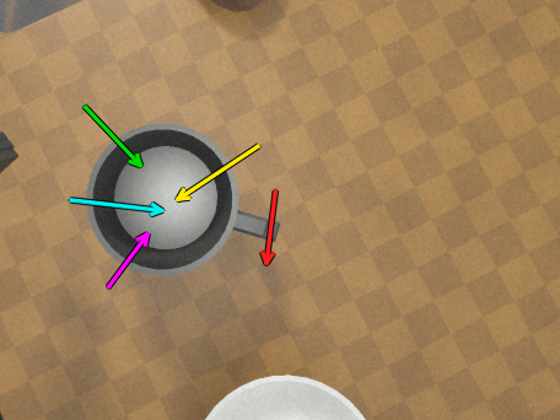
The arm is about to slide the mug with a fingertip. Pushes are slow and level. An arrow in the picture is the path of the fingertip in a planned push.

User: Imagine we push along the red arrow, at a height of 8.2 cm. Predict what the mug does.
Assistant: It slides, and turns clockwise by about 30° (seen from above).
